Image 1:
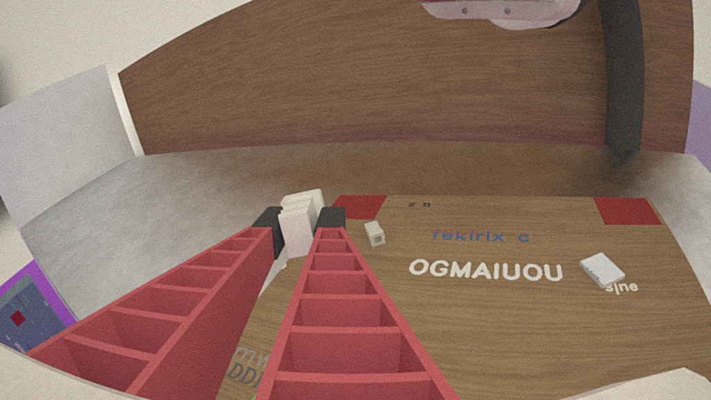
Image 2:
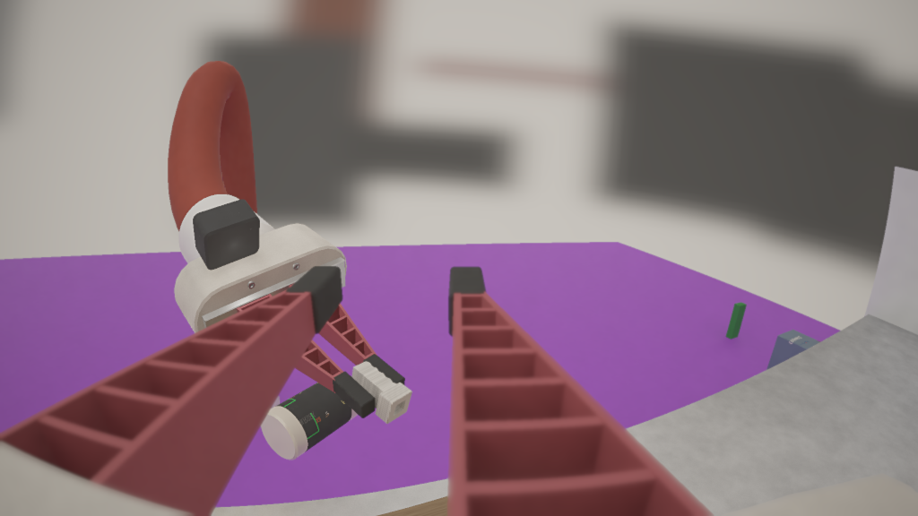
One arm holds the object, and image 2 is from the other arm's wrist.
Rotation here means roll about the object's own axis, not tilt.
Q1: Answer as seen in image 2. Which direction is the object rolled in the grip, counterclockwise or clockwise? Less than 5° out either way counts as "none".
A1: clockwise
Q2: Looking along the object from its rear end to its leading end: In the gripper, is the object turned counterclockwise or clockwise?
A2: counterclockwise
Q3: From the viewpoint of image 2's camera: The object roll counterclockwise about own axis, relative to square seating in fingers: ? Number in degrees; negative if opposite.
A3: -12
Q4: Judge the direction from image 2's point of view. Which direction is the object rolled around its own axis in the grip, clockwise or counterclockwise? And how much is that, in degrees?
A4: clockwise, 12°
